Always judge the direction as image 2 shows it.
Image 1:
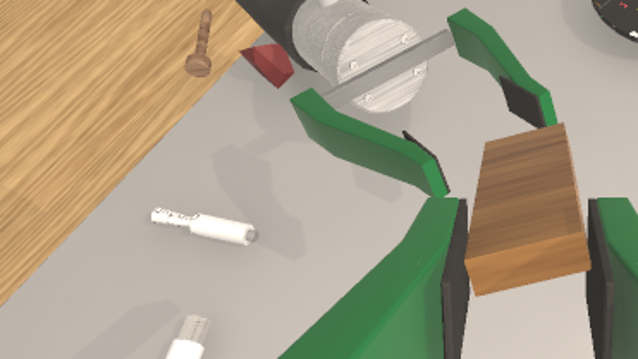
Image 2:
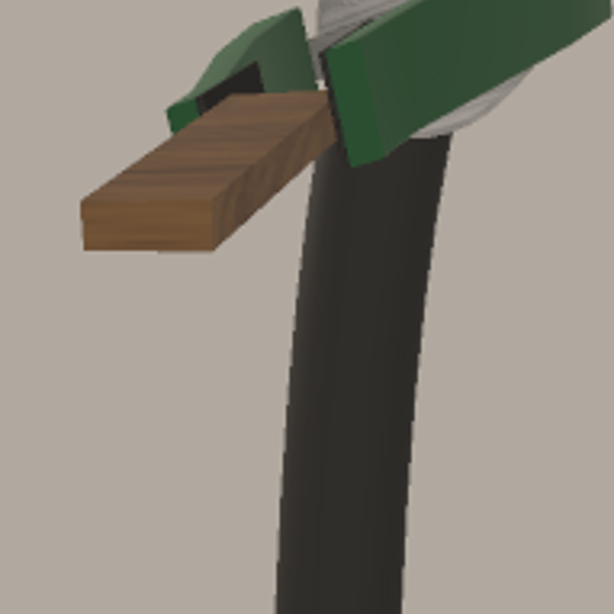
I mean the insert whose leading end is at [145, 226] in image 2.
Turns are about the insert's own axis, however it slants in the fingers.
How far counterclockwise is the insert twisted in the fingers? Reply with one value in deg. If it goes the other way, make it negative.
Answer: -15
